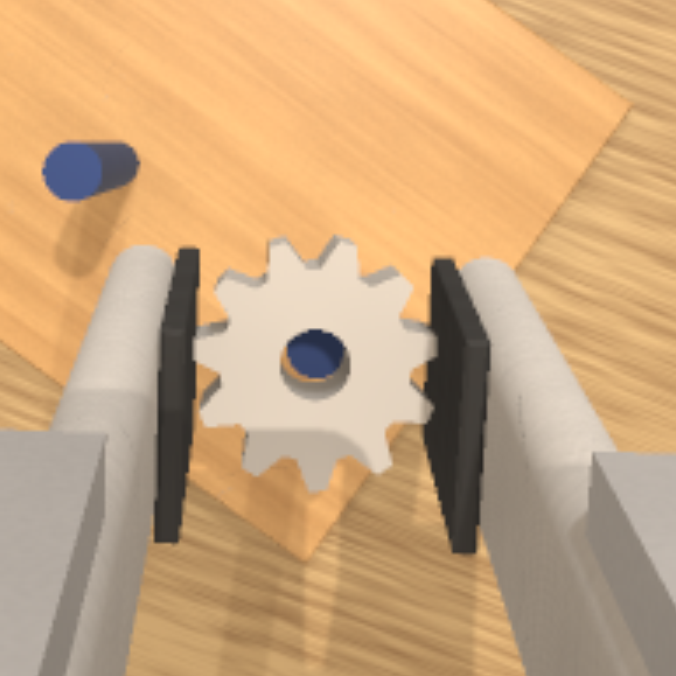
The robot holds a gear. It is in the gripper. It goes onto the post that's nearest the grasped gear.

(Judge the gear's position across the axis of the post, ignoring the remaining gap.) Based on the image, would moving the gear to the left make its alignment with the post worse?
Yes
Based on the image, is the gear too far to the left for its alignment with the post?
Yes
